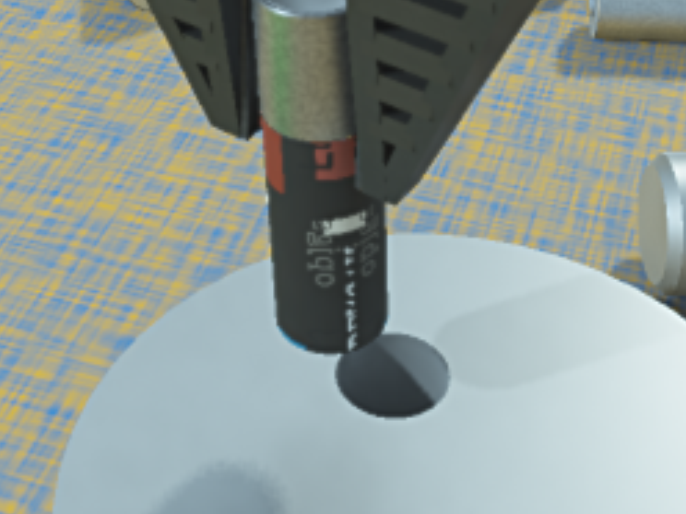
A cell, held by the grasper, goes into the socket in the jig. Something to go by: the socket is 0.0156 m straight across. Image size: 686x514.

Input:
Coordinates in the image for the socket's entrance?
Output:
[392, 374]

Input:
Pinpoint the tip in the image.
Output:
[332, 316]

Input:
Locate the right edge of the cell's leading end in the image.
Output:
[388, 316]

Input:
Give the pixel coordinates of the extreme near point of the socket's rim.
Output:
[391, 418]

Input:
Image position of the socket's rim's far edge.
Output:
[393, 332]

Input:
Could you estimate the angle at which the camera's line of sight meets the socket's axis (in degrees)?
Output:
43°

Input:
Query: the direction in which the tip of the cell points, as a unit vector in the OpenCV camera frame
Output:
[0.02, 0.85, 0.53]

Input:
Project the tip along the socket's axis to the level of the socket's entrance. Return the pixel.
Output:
[330, 397]

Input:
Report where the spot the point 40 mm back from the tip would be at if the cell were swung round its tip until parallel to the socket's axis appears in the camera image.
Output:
[339, 58]

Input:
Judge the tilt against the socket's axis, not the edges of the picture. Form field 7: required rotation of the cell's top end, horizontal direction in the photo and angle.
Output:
Right, 3°

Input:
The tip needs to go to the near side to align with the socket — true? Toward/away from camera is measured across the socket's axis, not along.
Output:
no
